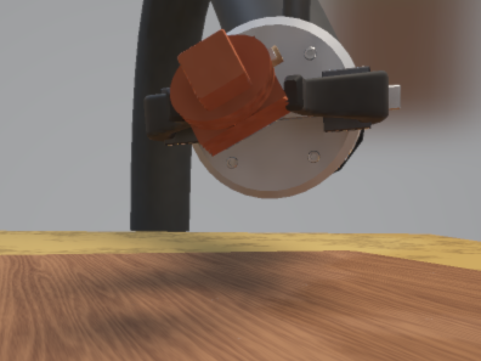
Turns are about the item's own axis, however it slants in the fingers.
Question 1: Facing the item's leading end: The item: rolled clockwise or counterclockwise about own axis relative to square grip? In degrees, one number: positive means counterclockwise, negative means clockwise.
26
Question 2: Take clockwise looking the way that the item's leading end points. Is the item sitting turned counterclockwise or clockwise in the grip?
Clockwise
